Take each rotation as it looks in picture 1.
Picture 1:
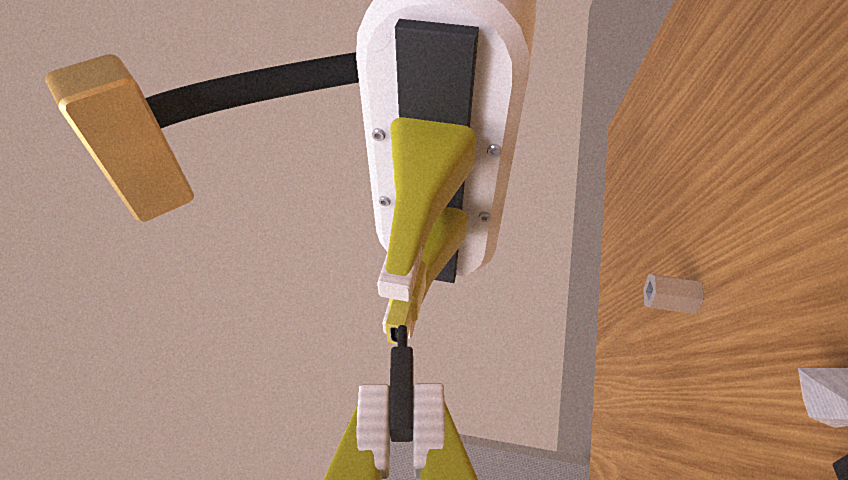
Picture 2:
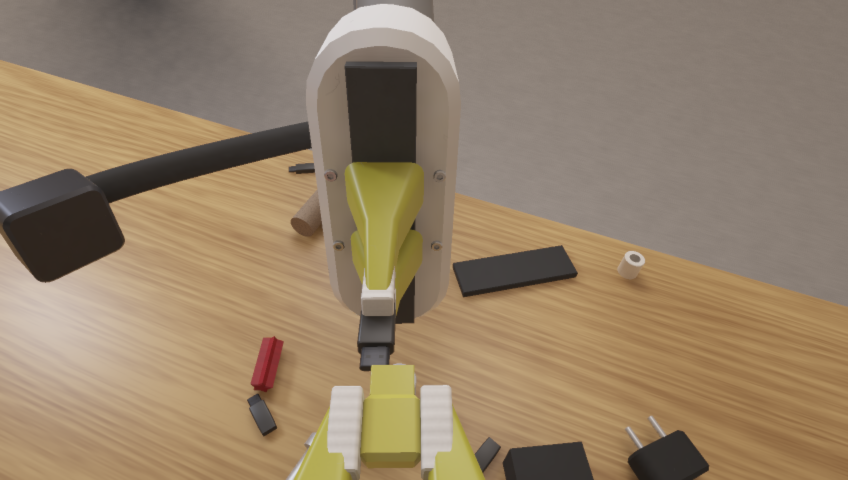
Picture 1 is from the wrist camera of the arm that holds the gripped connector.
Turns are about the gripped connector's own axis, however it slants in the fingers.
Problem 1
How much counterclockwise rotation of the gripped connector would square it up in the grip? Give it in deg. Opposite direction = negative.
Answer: 0
